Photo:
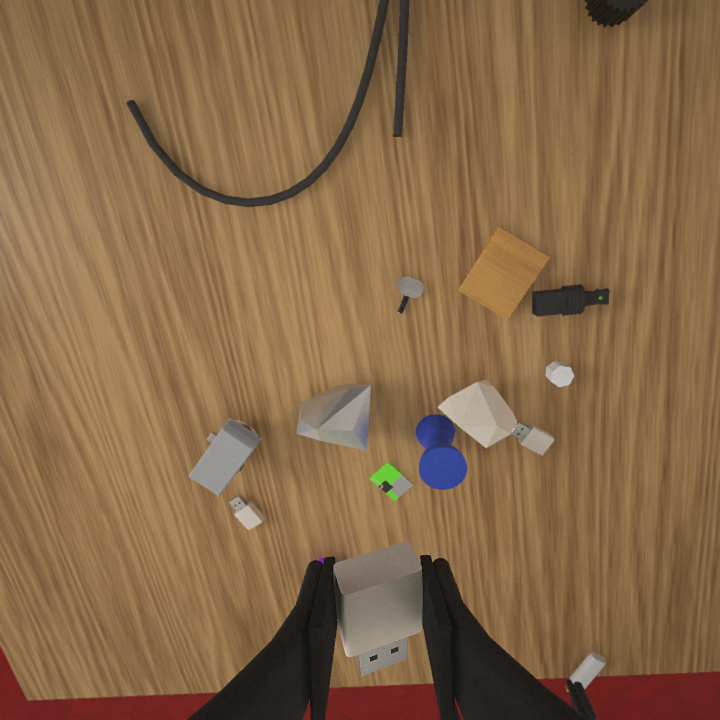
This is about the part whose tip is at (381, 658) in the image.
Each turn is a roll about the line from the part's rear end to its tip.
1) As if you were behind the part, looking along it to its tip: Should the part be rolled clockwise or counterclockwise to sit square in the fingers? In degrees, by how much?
18.1° clockwise
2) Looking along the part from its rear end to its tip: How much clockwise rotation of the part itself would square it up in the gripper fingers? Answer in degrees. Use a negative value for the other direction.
18.1
